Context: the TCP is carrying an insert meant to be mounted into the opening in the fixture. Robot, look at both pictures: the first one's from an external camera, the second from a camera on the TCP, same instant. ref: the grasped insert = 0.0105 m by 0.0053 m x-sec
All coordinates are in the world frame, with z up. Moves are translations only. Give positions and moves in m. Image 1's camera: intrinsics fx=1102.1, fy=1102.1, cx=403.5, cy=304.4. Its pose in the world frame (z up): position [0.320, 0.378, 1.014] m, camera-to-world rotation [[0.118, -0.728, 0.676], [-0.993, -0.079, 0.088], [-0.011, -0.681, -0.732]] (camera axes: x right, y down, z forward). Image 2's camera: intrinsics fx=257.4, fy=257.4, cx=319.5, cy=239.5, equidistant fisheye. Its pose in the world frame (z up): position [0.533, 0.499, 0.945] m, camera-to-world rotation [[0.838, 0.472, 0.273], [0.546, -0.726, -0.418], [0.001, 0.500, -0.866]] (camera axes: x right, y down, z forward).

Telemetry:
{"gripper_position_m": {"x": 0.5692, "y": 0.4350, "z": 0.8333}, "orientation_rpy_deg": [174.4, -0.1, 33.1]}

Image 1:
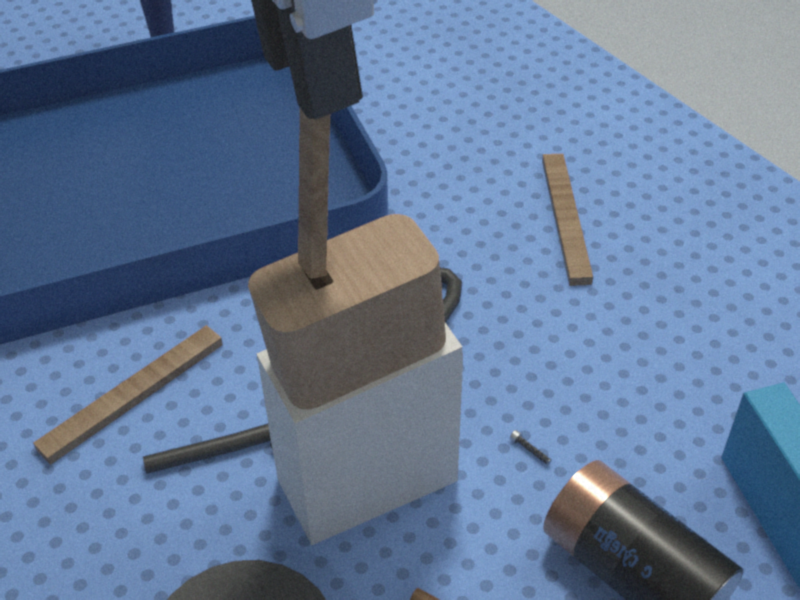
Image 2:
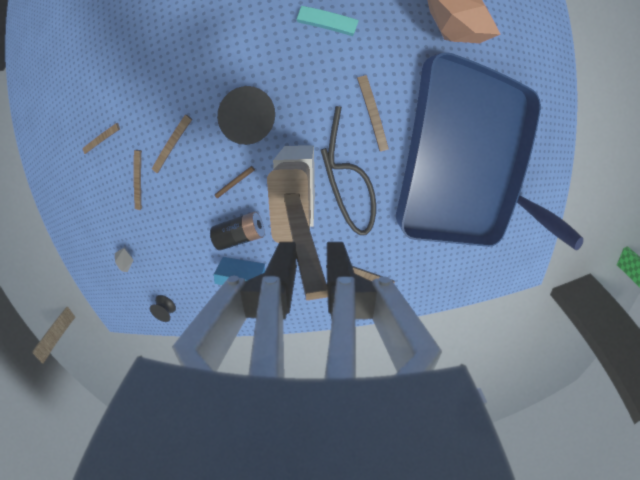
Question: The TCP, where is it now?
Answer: {"x": 0.5692, "y": 0.4350, "z": 0.8333}
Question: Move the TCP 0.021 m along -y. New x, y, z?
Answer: {"x": 0.5692, "y": 0.4140, "z": 0.8333}
